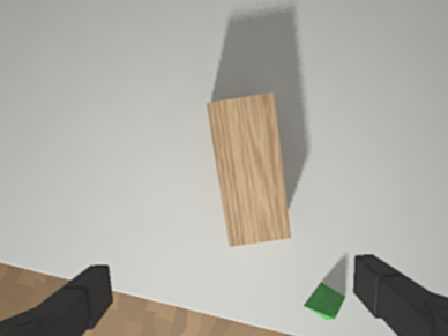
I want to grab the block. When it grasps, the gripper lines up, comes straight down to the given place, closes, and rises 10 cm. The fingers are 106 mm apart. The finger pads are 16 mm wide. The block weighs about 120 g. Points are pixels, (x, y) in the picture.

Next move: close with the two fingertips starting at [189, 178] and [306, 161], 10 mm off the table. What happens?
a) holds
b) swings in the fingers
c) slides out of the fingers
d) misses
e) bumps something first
a
